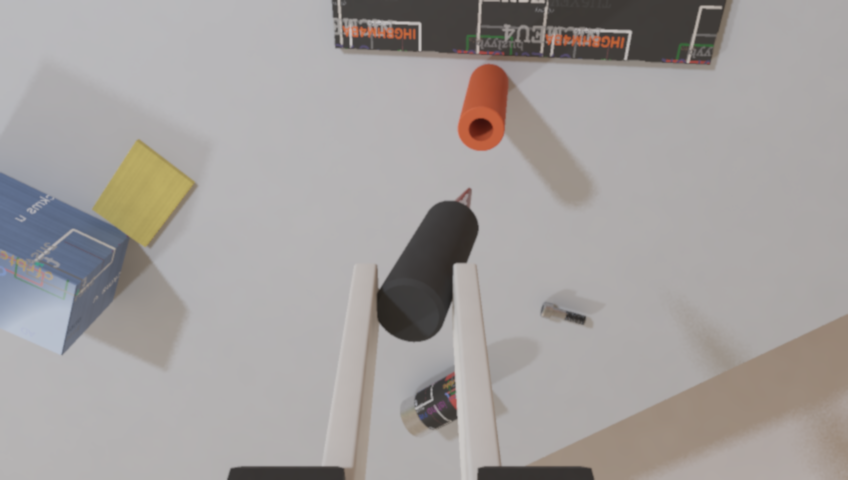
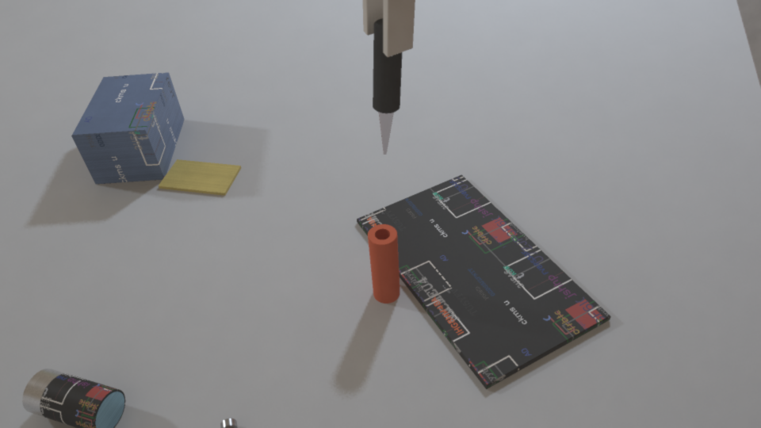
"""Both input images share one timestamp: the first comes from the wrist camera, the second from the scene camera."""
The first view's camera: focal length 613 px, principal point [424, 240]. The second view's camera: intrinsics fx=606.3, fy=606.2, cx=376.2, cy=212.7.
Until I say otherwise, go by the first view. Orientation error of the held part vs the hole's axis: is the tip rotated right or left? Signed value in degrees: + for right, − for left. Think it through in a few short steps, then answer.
Tip at [469, 190]
50 mm back along its center line: [433, 262]
If it were straight, that would be at [452, 289]
The difference has a component of 22.9 px left
At about 4.38 px/mm, that's 22.9 / 4.38 = 5.2 mm
Its tail end leans asin(5.2 / 50) = 6° that way, so its tip points right
Answer: 6
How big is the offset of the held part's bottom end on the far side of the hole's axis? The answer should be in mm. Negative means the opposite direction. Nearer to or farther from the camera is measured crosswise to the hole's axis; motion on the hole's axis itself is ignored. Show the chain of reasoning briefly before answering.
The first view: tip at [469, 190], hole at [480, 129]
The second view: tip at [385, 153], hole at [382, 234]
Let g be the gap along the axis, d the offset away from the first view's camera, and s the offset to the right in the first view
s ≈ -0.4 mm
In the first view it looks 18.1 mm out along the axis: 0.37 g + 0.93 d = 18.1
In the second view it looks 44.1 mm out along the axis: 0.7 g - 0.25 d - 0.67 s = 44.1
Solving: g = 60.9 mm, d = -4.8 mm
Answer: -4.8
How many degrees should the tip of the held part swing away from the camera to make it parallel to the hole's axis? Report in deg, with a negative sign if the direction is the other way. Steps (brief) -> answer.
Tip at [469, 190]
50 mm back along its center line: [433, 262]
If it were straight, that would be at [452, 289]
The difference has a component of 21.8 px closer to the camera
At about 3.55 px/mm, that's 21.8 / 3.55 = 6.1 mm
Its tail end leans asin(6.1 / 50) = 7° that way, so its tip points farther from the camera
Answer: -7
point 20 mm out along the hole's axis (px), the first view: [477, 150]
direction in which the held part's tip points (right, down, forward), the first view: [0.23, -0.40, 0.89]
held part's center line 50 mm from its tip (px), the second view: [387, 67]
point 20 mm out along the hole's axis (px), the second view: [380, 210]
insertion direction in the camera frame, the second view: [0.06, 0.72, 0.69]
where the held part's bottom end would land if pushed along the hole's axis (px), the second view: [389, 231]
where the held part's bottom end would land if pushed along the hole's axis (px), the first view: [482, 117]
